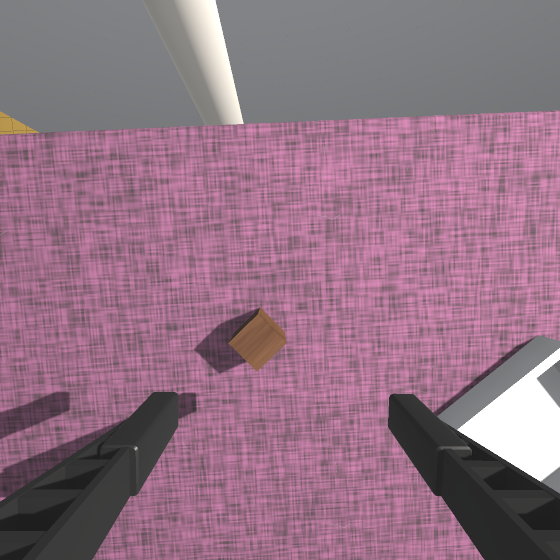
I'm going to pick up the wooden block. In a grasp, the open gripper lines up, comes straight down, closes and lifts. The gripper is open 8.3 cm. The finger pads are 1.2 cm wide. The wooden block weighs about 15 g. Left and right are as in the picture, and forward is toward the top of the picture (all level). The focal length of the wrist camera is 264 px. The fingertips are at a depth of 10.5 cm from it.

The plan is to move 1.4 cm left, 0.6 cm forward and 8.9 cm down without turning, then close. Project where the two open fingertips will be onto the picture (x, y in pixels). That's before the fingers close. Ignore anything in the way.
[204, 334] and [318, 335]

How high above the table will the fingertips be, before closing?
2.0 cm

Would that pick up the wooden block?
Yes.

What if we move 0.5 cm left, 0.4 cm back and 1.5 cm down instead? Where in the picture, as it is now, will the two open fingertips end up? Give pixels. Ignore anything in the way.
[181, 399] and [364, 401]

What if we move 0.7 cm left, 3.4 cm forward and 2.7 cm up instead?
[116, 347] and [407, 350]

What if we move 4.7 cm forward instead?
[175, 290] and [391, 294]

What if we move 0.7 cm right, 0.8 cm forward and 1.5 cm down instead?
[205, 373] and [389, 375]
